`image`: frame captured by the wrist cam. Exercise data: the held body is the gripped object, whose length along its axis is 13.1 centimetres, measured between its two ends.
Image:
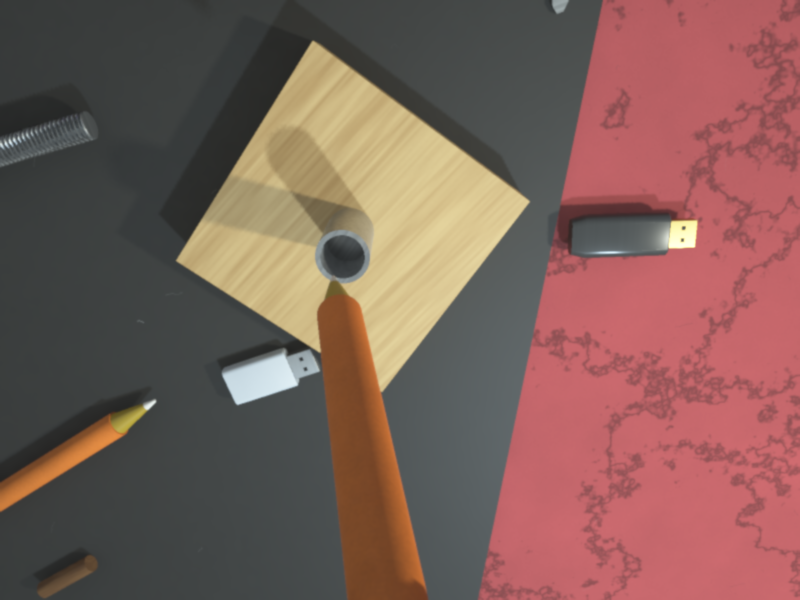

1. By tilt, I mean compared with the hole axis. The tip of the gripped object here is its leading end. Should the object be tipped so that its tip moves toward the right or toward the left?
Its tip should move toward the right.
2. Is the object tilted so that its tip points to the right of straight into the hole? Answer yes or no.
no
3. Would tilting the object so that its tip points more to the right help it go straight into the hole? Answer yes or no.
yes
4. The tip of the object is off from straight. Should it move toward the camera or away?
away
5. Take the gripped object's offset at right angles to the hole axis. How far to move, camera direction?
3.3 mm away from the camera.
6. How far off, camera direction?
3.3 mm too close to the camera.
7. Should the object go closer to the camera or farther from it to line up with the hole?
Farther
